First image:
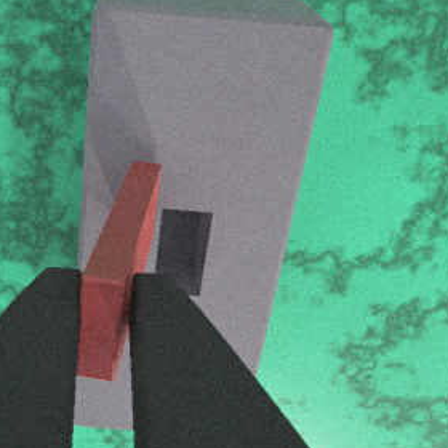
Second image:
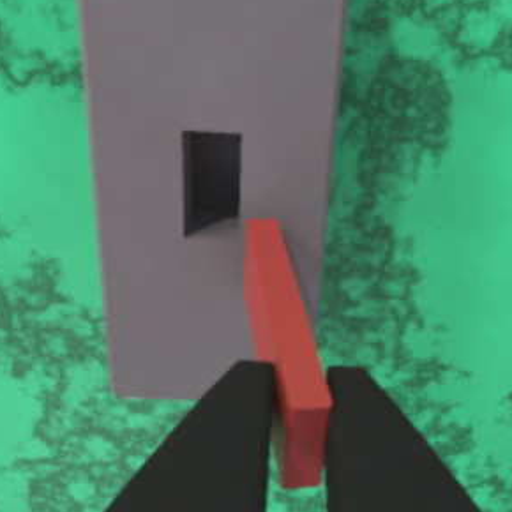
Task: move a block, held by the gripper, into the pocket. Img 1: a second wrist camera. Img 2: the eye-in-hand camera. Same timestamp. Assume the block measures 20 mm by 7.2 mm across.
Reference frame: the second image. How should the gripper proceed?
Swing the block's rear end 8° to the left and 4° toward the viewer, pivoting on its tip. Shift the block 13 mm to the left and 15 mm toward the viewer. Then guide it straight in.

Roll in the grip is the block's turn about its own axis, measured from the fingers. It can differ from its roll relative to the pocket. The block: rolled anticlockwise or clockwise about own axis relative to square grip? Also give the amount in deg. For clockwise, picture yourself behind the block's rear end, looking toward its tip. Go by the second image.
0°

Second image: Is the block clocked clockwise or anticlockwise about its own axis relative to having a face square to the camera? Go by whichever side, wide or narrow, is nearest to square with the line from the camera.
Clockwise
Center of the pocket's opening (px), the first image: (181, 254)
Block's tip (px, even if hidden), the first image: (143, 199)
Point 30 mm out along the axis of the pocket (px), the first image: (189, 318)
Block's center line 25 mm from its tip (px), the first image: (130, 237)
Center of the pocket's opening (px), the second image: (211, 188)
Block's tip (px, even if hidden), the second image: (259, 255)
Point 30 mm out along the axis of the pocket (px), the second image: (200, 241)
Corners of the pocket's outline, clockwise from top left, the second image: (181, 130), (241, 133), (238, 241), (183, 238)
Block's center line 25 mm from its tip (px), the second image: (273, 313)
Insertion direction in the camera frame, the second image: [-0.04, -0.52, 0.85]
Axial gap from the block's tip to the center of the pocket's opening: 1 mm
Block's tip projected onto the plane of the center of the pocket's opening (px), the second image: (259, 253)
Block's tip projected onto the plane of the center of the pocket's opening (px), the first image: (143, 196)

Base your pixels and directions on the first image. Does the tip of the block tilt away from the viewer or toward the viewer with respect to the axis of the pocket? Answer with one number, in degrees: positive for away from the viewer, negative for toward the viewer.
6

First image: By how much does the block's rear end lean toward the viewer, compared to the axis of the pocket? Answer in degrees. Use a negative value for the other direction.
6
